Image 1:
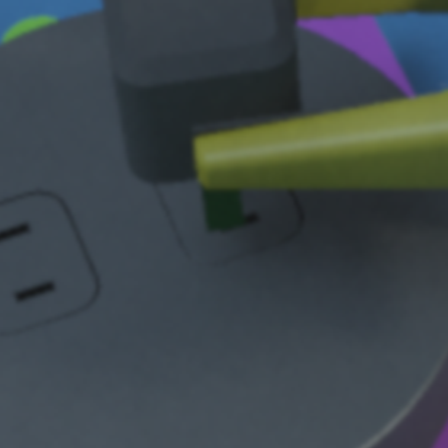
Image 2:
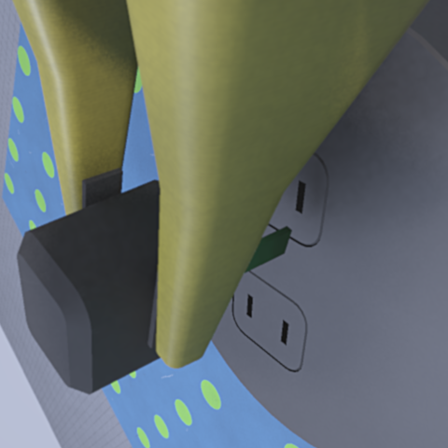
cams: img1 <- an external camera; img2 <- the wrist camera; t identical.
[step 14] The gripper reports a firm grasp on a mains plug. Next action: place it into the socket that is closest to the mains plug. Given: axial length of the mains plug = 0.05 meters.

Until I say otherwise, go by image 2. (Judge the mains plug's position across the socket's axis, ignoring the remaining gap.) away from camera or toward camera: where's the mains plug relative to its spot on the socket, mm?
toward camera, 3 mm

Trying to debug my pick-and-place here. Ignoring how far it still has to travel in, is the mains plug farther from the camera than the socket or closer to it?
Closer

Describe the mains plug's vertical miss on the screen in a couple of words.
Too far down

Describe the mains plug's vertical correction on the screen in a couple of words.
Move it up

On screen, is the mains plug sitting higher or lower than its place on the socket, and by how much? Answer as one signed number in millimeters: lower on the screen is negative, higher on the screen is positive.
-5 mm

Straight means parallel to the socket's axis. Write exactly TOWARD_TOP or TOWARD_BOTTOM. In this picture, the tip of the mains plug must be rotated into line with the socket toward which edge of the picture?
TOWARD_BOTTOM

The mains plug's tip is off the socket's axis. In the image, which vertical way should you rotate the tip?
Down

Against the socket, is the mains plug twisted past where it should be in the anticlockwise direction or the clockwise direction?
clockwise

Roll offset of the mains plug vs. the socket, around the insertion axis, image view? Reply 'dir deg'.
cw 13.3
